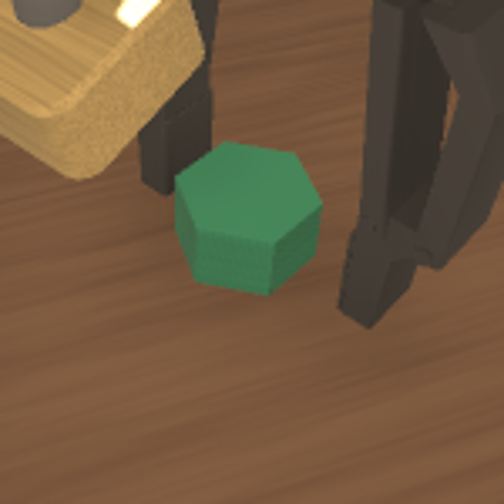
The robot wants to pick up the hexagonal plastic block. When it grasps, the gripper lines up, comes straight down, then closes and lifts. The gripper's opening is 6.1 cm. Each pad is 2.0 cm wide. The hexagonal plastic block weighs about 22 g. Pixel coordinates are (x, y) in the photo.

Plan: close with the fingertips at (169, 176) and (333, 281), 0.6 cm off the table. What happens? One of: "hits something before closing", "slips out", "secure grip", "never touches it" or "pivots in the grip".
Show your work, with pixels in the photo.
Way in: clear.
The fingers overlap it by 1.5 cm from their tips.
Width at the pads: 3.6 cm
Once gripped, the pads press on it head-on.
Weight: about 22 g
Center of mass: (246, 216), 0.1 cm horizontally from the middle of where it's gripped
The pads can hold that.
Answer: secure grip
